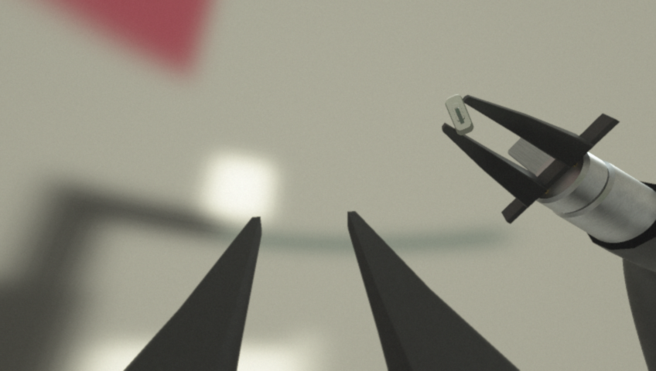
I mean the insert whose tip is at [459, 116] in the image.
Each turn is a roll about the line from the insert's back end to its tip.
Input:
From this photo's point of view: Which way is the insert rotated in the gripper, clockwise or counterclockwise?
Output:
clockwise
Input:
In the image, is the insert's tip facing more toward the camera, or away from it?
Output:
toward
